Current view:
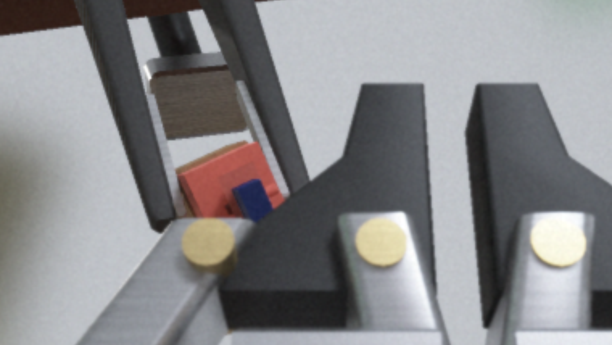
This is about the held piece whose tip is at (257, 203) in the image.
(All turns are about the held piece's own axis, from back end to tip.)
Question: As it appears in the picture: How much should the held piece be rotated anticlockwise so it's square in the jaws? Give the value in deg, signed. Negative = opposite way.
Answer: -14.9

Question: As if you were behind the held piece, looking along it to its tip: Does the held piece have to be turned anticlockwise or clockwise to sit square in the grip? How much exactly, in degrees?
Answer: 14.9 deg anticlockwise
